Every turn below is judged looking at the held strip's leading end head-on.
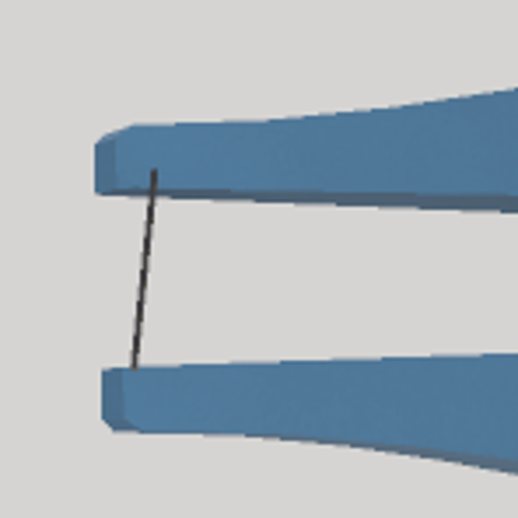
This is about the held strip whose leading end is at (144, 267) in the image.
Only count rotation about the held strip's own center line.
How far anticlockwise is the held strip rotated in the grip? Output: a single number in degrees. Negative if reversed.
-8
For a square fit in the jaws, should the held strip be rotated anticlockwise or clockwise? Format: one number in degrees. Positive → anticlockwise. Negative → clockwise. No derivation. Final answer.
8
